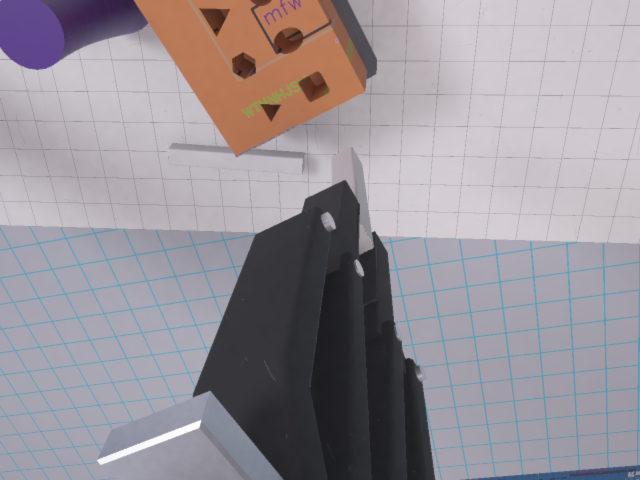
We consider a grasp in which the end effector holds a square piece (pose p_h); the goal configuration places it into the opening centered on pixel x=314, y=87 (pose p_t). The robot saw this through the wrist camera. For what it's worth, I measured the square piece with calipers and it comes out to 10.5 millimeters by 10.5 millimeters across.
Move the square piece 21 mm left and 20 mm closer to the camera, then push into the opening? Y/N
No. Swing the square piece's tail end 3 degrees left and 6 degrees farther from the camera, pivoting on its tip. Then make that move, and guide it straight in.
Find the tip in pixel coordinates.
(346, 161)
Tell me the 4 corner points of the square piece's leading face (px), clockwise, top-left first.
(330, 157), (352, 145), (363, 166), (341, 177)
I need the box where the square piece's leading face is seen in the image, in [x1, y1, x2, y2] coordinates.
[330, 145, 363, 177]
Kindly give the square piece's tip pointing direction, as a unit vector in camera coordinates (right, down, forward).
[0.02, -0.43, 0.90]
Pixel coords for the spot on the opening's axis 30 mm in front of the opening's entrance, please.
(307, 108)
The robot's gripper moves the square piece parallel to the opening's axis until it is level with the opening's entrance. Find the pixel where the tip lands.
(350, 138)
